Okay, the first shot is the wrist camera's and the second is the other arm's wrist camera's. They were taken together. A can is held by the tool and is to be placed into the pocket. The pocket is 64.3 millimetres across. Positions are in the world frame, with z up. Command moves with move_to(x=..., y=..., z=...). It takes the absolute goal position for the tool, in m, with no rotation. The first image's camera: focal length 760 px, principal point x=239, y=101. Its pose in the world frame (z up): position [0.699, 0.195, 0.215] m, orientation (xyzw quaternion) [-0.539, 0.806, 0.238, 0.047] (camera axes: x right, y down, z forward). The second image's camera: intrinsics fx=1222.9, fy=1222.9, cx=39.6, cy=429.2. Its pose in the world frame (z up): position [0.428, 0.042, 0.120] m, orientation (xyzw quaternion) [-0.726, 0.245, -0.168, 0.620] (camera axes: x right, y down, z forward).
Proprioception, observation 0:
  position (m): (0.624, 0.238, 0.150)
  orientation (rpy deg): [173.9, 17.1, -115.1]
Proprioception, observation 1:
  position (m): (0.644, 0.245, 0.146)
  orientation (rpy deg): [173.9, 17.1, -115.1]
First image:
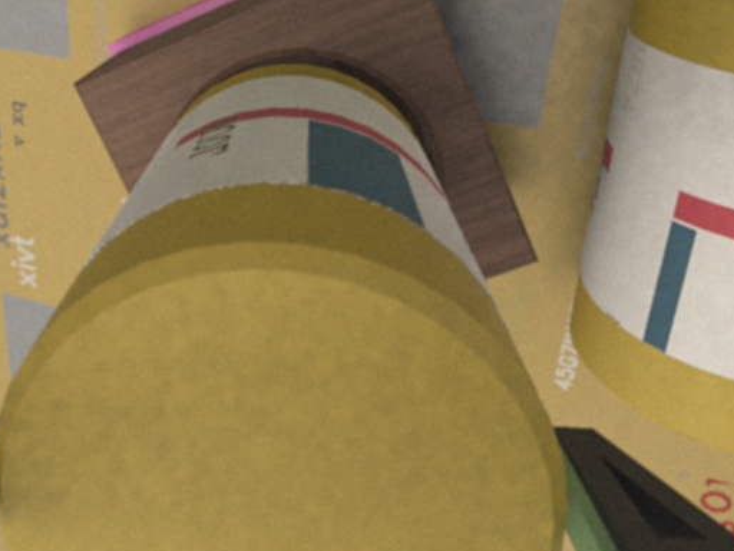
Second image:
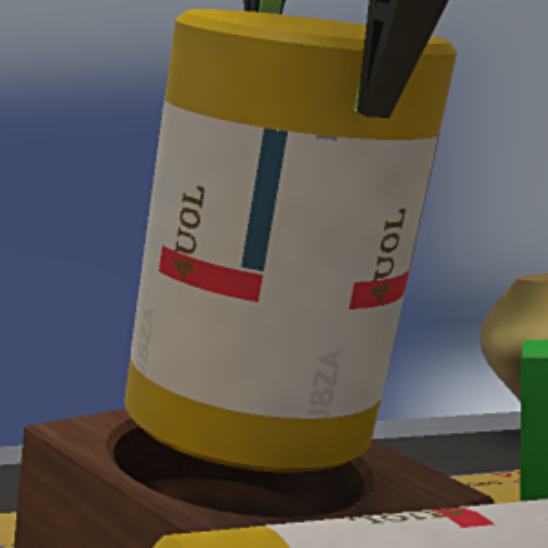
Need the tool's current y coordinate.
0.245 m
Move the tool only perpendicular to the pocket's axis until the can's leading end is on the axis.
move_to(x=0.642, y=0.244, z=0.146)
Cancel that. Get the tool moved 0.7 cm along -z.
move_to(x=0.644, y=0.245, z=0.139)
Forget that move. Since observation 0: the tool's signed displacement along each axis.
(0.020, 0.007, -0.004)
